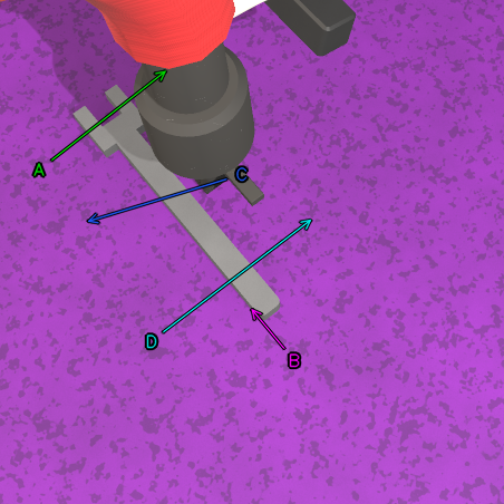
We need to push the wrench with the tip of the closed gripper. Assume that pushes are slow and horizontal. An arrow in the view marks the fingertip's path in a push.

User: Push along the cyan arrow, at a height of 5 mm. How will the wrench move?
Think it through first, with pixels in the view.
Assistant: The push goes from (163, 332) to (310, 220).
In the view, it goes mostly right.
The center of mass is at (171, 192).
The push's line passes below the center of mass.
Pushing right, below the center of mass, turns it counterclockwise.
Answer: It slides, and turns counterclockwise by about 35° (seen from above).
